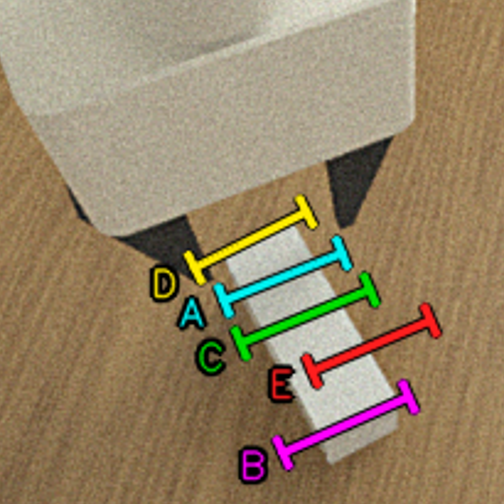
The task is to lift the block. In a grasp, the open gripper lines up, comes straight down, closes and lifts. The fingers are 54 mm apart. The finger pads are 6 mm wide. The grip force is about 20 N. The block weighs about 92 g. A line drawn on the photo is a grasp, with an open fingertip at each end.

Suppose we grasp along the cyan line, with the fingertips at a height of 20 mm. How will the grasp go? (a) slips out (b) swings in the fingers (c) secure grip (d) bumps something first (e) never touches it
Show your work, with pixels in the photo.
Open fingertips: (223, 300) and (341, 253)
Way in: clear.
The fingers overlap it by 15 mm from their tips.
Width at the pads: 31 mm
Once gripped, the pads press on it head-on.
Weight: about 92 g
Center of mass: (310, 341), 32 mm horizontally from the middle of where it's gripped
The pads can hold that.
Answer: c
